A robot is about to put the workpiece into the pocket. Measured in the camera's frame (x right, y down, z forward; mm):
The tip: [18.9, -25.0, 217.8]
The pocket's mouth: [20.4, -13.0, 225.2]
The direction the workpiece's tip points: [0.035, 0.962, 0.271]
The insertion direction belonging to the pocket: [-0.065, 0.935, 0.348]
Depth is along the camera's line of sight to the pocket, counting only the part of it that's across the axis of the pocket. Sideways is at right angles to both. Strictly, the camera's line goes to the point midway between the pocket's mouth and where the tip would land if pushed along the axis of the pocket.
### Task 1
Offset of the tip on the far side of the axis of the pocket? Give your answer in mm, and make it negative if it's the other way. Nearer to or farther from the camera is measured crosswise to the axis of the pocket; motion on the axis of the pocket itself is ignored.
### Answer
-3.0

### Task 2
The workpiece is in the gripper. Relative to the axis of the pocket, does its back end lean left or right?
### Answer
Left

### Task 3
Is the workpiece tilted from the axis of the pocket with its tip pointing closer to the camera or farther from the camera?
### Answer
Closer

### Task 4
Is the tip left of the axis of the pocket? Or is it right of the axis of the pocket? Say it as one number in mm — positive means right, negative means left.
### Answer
-2.1
